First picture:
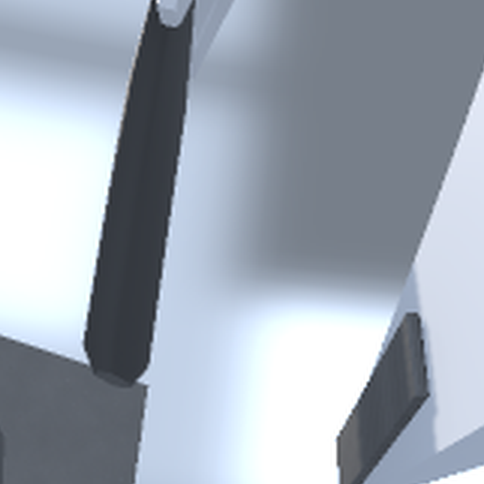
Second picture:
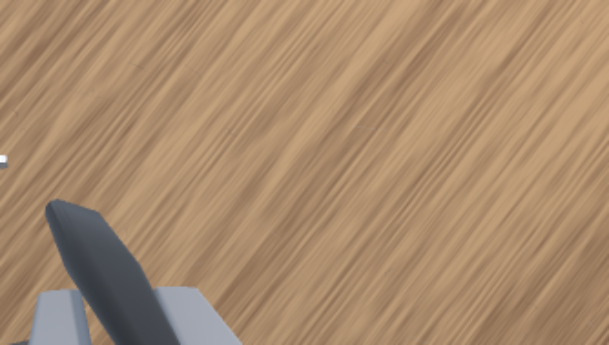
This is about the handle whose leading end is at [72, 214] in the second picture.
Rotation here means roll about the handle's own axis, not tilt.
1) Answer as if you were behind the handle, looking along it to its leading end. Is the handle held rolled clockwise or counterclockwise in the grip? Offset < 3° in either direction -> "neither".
Clockwise
